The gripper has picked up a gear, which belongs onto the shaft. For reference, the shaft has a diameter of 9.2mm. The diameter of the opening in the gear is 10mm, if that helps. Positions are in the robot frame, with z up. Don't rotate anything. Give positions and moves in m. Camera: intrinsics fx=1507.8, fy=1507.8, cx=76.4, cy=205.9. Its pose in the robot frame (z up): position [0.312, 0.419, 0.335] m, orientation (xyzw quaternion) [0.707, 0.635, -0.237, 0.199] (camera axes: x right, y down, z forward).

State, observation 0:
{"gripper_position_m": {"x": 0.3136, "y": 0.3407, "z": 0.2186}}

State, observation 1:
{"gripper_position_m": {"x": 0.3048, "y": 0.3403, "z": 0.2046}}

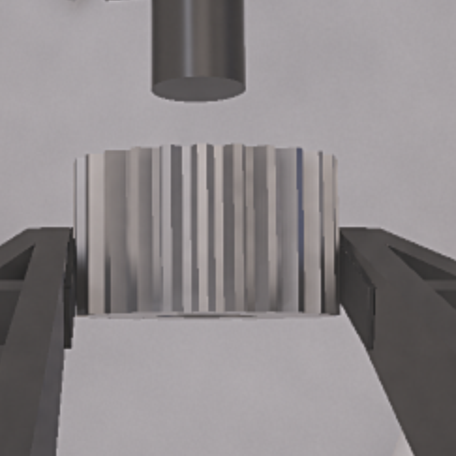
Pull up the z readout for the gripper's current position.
0.2046
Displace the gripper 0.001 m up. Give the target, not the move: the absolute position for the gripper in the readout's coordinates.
{"x": 0.3048, "y": 0.3403, "z": 0.2056}
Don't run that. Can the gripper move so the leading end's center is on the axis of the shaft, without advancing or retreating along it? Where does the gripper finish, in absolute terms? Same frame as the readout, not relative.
{"x": 0.3044, "y": 0.3413, "z": 0.2071}
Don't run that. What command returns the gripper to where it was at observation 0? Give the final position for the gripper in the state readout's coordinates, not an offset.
{"x": 0.3136, "y": 0.3407, "z": 0.2186}
